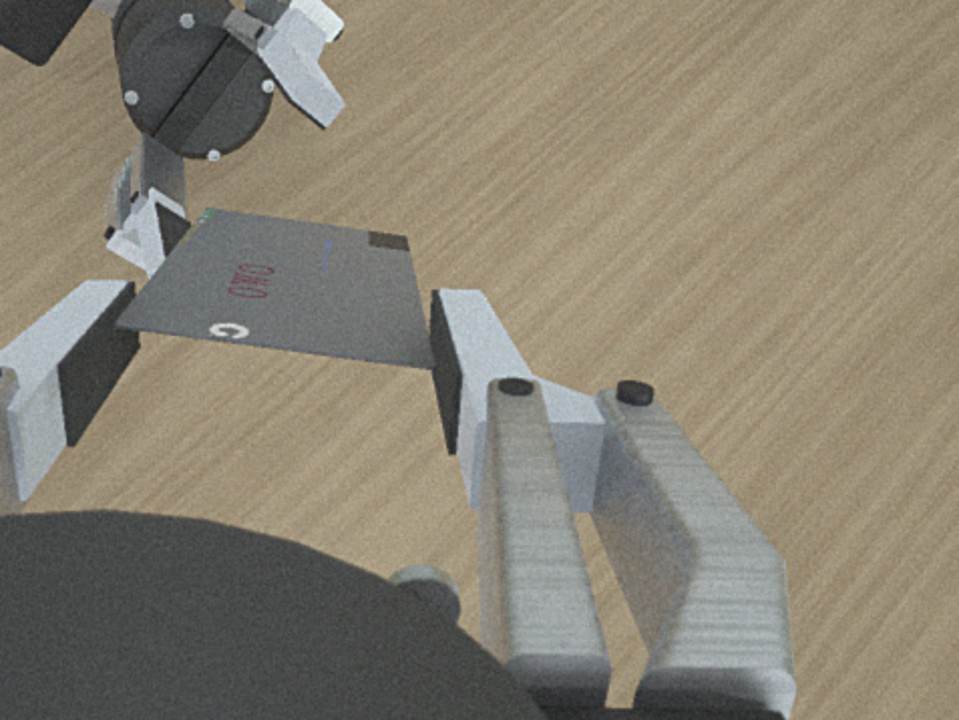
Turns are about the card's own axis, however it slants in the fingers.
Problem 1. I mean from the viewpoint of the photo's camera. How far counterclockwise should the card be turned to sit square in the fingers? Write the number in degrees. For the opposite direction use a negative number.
7
